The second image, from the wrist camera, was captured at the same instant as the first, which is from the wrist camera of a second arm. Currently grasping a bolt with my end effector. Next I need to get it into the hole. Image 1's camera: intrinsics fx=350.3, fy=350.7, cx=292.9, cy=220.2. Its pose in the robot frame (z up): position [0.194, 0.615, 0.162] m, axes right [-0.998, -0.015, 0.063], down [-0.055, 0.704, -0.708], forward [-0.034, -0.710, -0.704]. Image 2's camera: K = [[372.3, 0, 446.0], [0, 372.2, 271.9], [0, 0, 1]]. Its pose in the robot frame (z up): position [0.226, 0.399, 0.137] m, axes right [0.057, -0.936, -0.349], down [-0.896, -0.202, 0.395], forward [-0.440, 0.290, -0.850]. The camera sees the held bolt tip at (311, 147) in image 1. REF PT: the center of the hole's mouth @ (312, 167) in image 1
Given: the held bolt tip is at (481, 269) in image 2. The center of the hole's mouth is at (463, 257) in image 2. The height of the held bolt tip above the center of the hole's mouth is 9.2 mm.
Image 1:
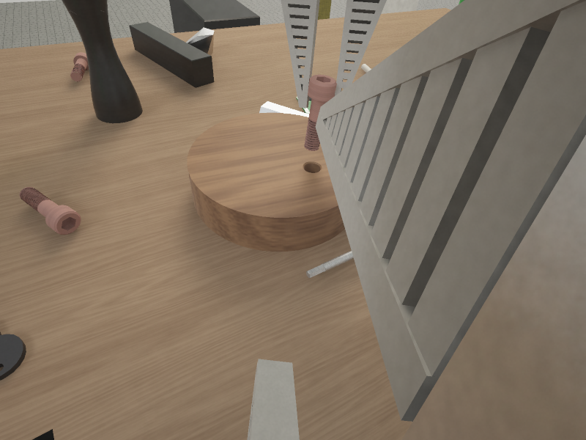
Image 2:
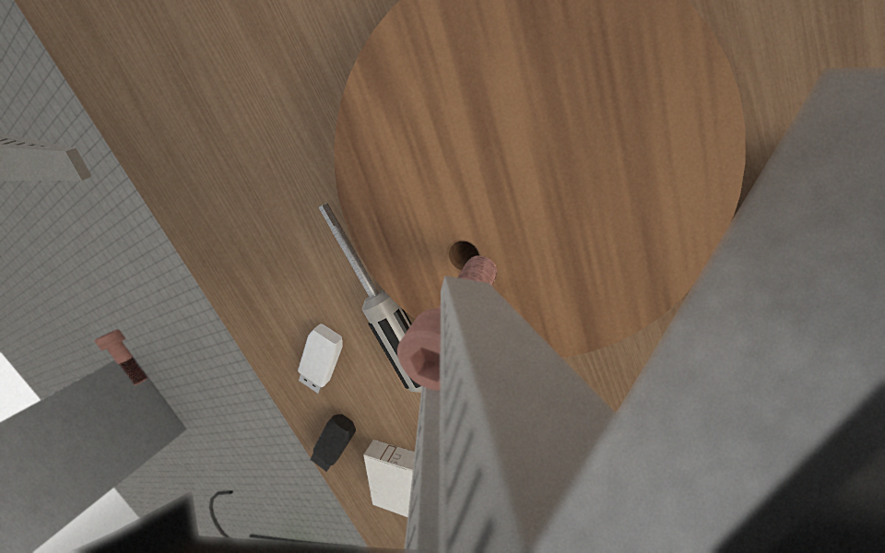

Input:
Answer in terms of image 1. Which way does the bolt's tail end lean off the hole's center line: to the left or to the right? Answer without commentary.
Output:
Right

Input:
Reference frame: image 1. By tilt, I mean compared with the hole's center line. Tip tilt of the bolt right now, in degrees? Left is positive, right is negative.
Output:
+3°

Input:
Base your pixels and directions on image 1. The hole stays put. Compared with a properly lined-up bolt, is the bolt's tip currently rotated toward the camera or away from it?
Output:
The tip is rotated 2° toward the camera.

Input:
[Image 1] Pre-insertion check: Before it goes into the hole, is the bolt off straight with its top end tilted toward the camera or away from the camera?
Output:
Its top end is tilted 2° away from the camera.

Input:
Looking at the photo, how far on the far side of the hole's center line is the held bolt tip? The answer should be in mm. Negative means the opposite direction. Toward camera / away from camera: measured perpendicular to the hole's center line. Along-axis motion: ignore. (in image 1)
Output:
8.5

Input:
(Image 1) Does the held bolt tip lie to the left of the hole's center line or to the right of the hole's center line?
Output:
Left
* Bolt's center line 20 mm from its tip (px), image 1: (316, 118)
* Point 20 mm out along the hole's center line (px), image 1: (315, 139)
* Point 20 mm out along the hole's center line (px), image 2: (441, 282)
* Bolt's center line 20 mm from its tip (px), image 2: (462, 304)
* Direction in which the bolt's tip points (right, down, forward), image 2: [0.32, -0.45, 0.83]
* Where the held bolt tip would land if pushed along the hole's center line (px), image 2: (489, 258)
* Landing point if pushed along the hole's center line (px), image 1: (310, 159)

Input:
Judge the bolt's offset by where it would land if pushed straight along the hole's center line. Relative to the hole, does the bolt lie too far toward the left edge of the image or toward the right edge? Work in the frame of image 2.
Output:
It lies too far toward the right edge.

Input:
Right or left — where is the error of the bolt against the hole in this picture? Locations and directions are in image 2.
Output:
Right
